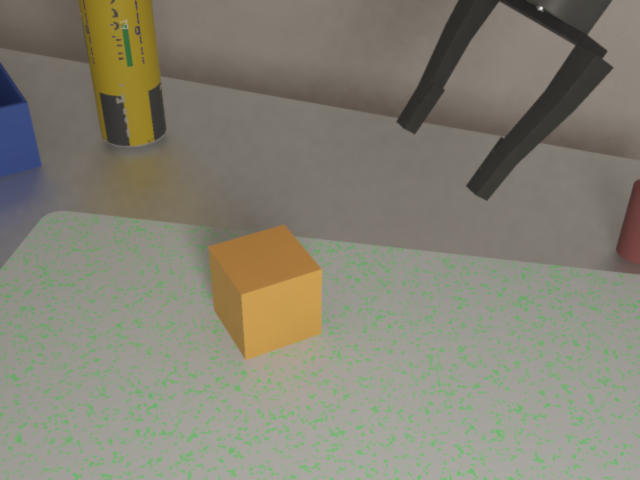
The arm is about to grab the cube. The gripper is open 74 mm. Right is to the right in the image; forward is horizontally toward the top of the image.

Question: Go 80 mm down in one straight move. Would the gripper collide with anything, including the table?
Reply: Yes.
